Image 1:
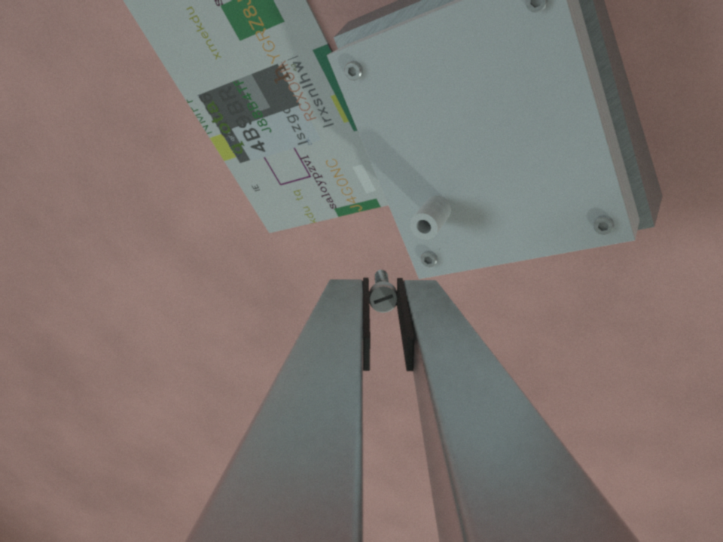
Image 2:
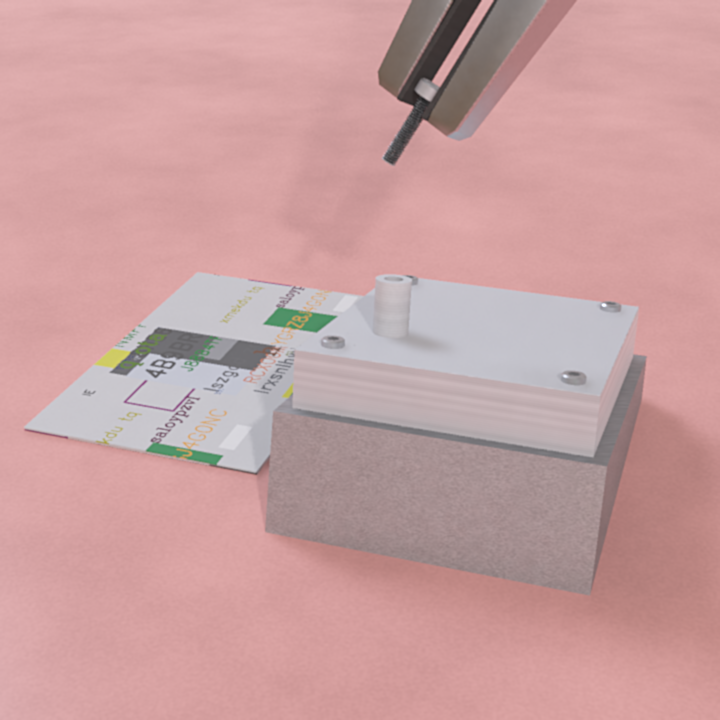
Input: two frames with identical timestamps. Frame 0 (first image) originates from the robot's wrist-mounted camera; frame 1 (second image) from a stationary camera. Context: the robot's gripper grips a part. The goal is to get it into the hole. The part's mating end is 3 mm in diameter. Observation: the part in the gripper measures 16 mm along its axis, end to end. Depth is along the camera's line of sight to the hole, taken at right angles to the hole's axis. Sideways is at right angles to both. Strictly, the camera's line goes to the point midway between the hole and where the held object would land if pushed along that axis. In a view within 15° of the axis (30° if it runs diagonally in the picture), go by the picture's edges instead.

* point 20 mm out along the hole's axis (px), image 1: (393, 266)
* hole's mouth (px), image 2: (393, 279)
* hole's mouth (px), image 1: (423, 226)
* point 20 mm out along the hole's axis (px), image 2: (400, 174)
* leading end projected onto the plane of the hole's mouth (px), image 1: (416, 231)
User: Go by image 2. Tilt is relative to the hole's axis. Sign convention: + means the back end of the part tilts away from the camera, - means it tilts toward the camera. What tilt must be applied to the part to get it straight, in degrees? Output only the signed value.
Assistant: +2.4
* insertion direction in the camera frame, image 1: [0.40, -0.48, 0.78]
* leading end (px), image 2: (388, 162)
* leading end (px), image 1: (381, 275)
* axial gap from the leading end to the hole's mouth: 22 mm
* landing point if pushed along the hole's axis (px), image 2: (381, 278)
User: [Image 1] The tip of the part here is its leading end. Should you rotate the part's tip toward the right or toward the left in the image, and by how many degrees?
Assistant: Toward the right, 10.9°
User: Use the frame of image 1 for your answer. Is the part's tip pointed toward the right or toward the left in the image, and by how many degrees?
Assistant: Toward the left, 10.9°
